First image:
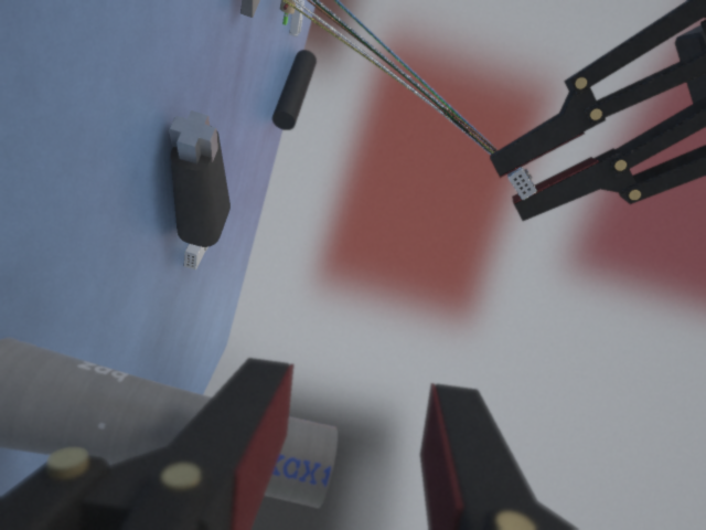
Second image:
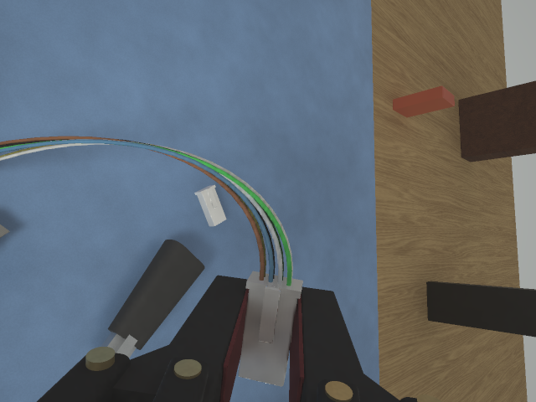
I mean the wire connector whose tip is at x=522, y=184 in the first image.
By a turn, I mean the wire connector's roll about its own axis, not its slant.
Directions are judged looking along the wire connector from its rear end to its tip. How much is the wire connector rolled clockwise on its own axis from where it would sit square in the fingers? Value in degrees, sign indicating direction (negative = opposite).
+6
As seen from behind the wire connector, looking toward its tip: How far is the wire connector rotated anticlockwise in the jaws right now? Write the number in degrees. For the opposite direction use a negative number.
-6
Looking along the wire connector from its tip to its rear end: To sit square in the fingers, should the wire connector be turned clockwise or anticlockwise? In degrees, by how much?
clockwise, 6°
